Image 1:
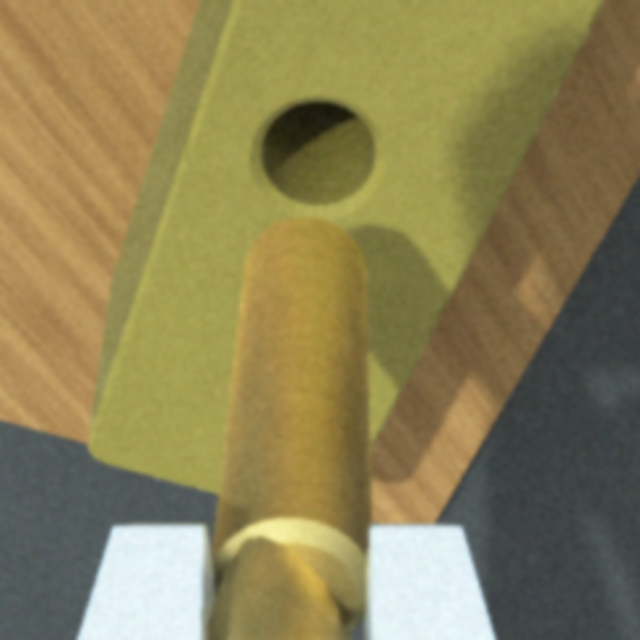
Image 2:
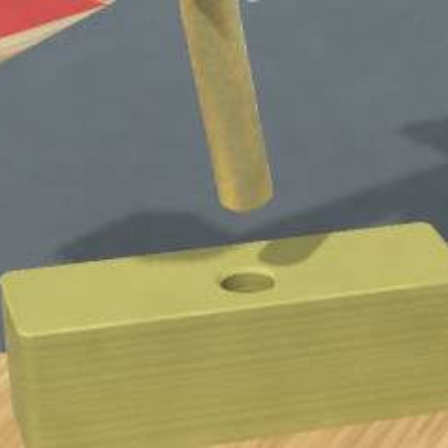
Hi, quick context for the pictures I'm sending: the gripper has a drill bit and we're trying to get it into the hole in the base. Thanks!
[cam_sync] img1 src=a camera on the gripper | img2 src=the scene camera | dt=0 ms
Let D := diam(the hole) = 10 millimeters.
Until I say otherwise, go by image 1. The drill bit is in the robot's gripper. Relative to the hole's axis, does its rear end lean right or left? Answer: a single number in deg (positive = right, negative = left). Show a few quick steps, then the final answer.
Leading end at [305, 270]
30 mm back along its center line: [296, 473]
If it were straight, that would be at [302, 534]
The difference has a component of 6.0 px left
At about 15.12 px/mm, that's 6.0 / 15.12 = 0.4 mm
Its rear end leans asin(0.4 / 30) = 1° that way, so its leading end points right
=> -1
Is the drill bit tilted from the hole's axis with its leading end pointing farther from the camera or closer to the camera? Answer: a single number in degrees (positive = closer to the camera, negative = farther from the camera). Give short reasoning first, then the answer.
If it were straight, the drill bit would be seen about 35° from end-on
It's seen about 25° from end-on
Its rear end leans 35 - 25 = 10° closer to the camera, so its leading end points farther from the camera
=> -10
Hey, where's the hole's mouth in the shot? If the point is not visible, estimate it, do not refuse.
[318, 160]
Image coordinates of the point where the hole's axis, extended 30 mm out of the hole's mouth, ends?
[317, 382]
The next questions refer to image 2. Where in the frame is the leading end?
[247, 200]
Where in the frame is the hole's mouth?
[247, 279]
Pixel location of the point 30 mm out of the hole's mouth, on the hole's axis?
[241, 125]
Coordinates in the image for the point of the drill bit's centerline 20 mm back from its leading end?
[228, 101]
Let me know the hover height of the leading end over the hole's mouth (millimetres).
15.9
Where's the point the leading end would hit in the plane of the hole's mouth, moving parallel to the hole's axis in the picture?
[250, 281]
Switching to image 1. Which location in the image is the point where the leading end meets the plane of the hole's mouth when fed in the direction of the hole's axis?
[306, 160]
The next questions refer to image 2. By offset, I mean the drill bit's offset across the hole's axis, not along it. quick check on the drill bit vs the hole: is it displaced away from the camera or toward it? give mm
toward the camera, 0.8 mm
